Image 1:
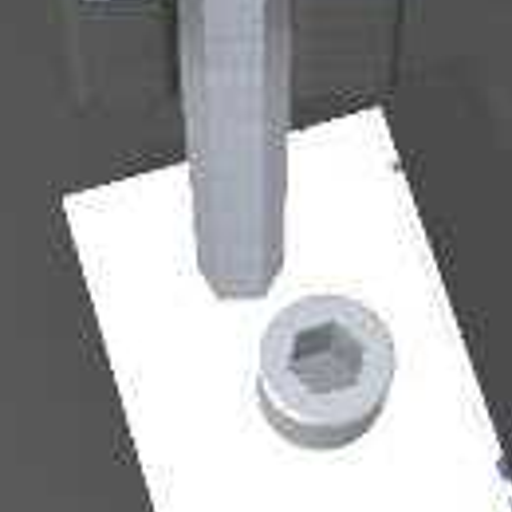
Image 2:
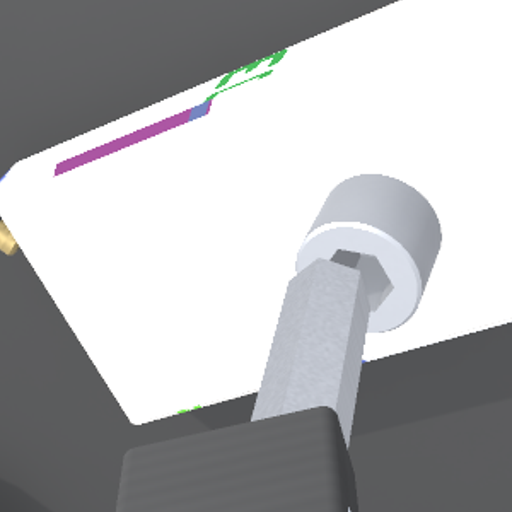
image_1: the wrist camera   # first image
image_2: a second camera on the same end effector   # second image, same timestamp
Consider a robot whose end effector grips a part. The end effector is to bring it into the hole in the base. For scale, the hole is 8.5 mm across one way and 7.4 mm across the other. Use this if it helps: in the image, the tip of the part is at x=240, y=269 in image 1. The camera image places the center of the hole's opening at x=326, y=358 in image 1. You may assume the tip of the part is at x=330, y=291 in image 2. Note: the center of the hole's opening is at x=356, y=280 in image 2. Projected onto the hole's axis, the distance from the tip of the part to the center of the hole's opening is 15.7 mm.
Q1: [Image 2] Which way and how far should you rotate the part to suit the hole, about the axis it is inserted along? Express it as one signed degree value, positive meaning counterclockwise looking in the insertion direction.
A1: +15°
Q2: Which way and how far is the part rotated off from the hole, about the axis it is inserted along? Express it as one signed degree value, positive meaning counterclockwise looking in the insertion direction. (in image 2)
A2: -15°
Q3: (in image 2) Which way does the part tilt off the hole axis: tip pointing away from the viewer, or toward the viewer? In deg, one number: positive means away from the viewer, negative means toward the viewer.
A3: +6
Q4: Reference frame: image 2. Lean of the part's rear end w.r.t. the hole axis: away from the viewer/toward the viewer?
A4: toward
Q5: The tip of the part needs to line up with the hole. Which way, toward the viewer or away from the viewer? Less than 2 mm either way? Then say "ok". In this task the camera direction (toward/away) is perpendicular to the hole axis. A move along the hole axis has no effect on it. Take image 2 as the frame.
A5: away
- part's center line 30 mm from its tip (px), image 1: x=235, y=58
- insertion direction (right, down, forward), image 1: [0.02, 0.20, 0.98]
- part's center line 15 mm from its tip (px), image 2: x=309, y=387
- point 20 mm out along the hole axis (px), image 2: x=302, y=397
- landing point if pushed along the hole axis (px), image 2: x=370, y=207
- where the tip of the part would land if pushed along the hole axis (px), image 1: x=240, y=325
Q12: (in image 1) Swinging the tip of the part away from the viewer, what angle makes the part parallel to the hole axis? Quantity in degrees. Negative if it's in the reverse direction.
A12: +10
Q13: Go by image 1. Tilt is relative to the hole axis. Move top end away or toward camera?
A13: toward
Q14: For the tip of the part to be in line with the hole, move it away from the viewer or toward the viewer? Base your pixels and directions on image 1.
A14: toward
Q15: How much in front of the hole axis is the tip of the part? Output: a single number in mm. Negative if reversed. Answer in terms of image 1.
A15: -2.8
